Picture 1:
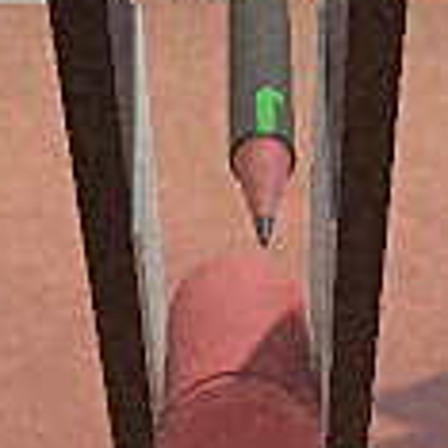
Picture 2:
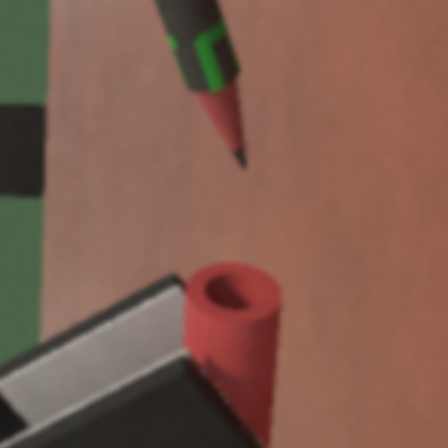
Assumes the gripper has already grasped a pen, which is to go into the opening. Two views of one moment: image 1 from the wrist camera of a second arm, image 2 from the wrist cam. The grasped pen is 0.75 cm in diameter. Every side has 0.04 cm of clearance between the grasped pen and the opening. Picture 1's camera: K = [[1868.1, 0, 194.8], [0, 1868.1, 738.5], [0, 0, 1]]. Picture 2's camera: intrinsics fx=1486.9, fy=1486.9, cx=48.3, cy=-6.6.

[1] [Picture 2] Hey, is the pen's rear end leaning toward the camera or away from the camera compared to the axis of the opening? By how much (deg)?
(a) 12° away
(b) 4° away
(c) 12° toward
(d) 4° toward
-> d

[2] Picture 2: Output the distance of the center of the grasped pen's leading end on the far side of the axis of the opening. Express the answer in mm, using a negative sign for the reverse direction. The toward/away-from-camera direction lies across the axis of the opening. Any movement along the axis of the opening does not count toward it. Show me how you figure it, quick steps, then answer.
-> Picture 2: leading end at (244, 167), opening at (233, 291)
Picture 1: leading end at (264, 244), opening at (237, 323)
Let g be the gap along the axis, d the offset away from picture 2's camera, and s the offset to the right in picture 2
s ≈ 0.4 mm
In picture 2 it looks 16.2 mm out along the axis: 0.79 g + 0.61 d = 16.2
In picture 1 it looks 3.2 mm across the axis (right is positive): -0.99 d + 0.14 s = 3.2
Solving: g = 23.0 mm, d = -3.2 mm
Final answer: -3.2
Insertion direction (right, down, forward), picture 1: [-0.01, 0.55, -0.84]
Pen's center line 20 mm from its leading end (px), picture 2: (200, 42)
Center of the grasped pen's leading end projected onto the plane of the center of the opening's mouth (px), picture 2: (235, 305)
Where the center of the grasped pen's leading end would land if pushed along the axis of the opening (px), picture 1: (269, 321)

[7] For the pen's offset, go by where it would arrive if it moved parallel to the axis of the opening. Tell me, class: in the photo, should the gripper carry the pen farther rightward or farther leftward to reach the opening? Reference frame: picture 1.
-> It should carry it farther leftward.
